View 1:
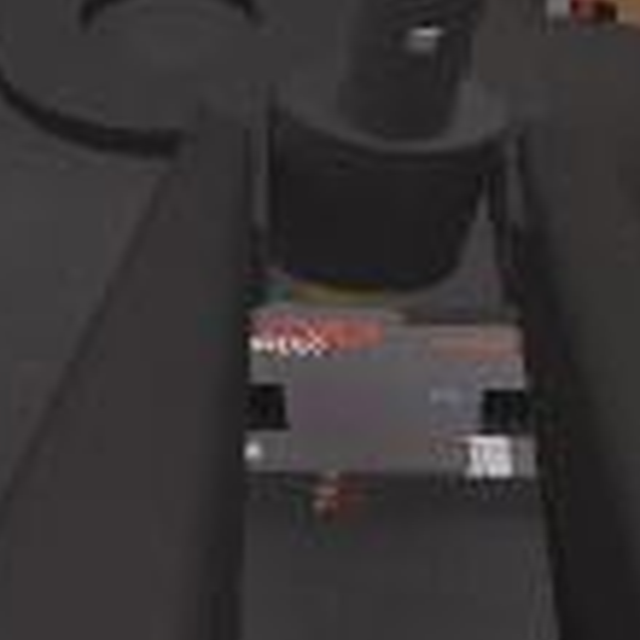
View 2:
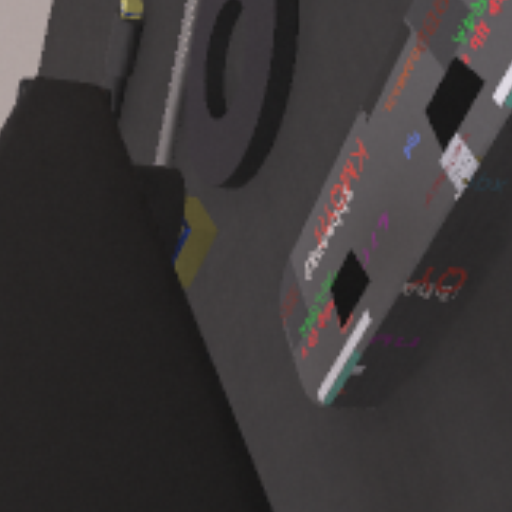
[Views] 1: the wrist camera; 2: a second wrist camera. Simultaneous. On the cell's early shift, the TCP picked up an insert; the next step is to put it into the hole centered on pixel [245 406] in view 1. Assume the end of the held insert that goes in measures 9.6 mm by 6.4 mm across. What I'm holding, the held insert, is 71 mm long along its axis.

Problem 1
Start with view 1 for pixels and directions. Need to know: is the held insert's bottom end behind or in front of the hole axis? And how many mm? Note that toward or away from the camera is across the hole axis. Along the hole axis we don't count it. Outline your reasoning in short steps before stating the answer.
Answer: View 1: tip at [352, 281], hole at [245, 406]
View 2: tip at [195, 239], hole at [347, 286]
Let g be the gap along the axis, d the offset away from view 1's camera, and s the offset to the right in view 1
s ≈ 10.8 mm
In view 1 it looks 12.3 mm out along the axis: 0.64 g + 0.76 d - 0.04 s = 12.3
In view 2 it looks 17.2 mm out along the axis: 0.89 g + 0.31 d - 0.34 s = 17.2
Solving: g = 24.9 mm, d = -4.2 mm
Answer: In front, 4.2 mm

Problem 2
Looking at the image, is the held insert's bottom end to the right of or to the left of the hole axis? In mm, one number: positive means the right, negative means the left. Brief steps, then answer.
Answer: Tip at [352, 281], hole at [245, 406]
Gap along the axis ≈ 25.2 mm
Pushed straight in, it lands at [339, 442]
Its miss has a component of 96.0 px to the right
Scale that way ≈ 8.93 px/mm
Offset = 96.0 / 8.93 = 10.8 mm
Answer: +10.8

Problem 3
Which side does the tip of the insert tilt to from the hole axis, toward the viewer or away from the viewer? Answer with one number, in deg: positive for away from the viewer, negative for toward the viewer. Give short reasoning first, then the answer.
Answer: If it were straight, the insert would be seen about 45° from end-on
It's seen about 36° from end-on
Its tail end leans 45 - 36 = 9° toward the viewer, so its tip points away from the viewer
Answer: +9

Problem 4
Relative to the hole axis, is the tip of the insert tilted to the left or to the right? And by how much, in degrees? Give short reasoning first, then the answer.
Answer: Tip at [352, 281]
30 mm back along its center line: [402, 76]
If it were straight, that would be at [371, 38]
The difference has a component of 30.3 px to the right
At about 11.6 px/mm, that's 30.3 / 11.6 = 2.6 mm
Its tail end leans asin(2.6 / 30) = 5° that way, so its tip points to the left
Answer: Left, 5 deg

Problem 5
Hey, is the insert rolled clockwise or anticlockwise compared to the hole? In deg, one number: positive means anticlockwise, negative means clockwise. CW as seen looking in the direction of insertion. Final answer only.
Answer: 0

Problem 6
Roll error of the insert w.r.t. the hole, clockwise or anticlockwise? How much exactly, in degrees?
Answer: 0 deg

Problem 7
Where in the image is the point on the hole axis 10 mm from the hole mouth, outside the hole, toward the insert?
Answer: [246, 346]

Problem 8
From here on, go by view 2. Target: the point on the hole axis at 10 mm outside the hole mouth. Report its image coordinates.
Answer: [278, 280]

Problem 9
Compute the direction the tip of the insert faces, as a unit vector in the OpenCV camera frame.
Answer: [0.93, 0.09, 0.35]

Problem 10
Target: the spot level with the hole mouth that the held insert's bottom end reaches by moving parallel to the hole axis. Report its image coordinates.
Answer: [392, 258]
